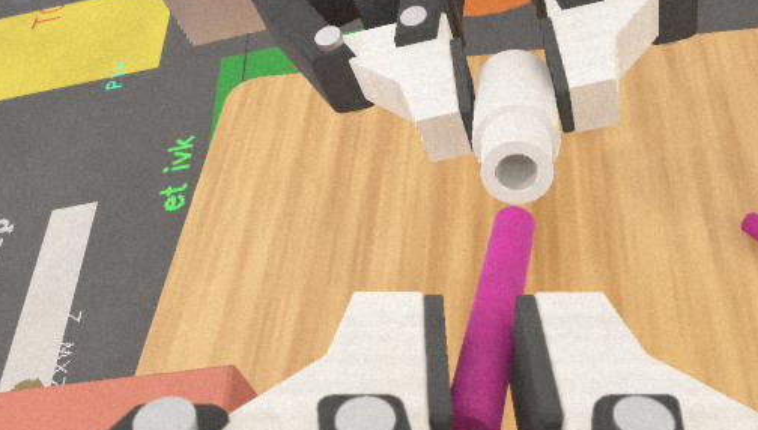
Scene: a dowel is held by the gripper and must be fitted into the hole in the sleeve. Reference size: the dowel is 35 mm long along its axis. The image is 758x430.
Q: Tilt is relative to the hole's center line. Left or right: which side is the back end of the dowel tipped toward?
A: Left
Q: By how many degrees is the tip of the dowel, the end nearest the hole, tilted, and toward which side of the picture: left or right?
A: 7° to the right
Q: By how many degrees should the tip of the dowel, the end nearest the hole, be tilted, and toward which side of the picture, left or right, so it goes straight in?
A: 7° to the left
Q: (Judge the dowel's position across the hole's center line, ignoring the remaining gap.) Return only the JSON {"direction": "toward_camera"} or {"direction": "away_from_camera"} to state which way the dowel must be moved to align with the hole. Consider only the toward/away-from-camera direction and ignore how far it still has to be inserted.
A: {"direction": "toward_camera"}
